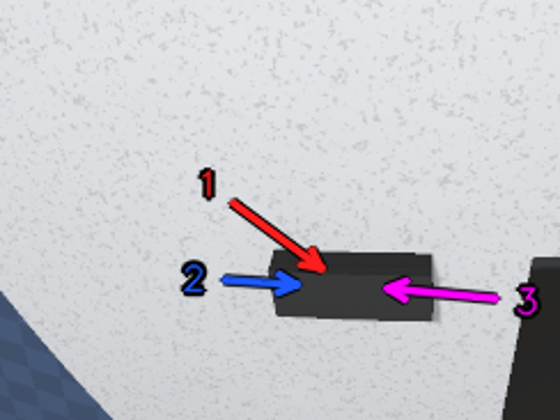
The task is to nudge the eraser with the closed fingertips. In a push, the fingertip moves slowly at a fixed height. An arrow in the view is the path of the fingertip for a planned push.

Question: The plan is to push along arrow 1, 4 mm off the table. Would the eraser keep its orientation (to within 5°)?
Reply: No.
